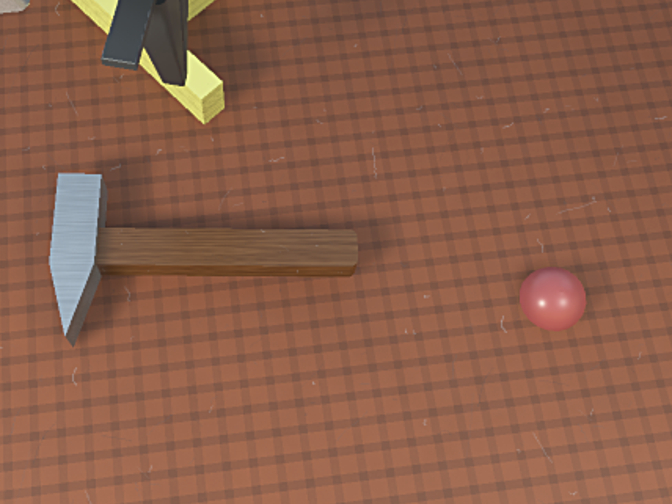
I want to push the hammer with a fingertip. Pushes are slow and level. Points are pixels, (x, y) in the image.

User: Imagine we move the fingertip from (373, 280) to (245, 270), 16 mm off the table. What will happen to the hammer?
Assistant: It slides along with almost no turn.
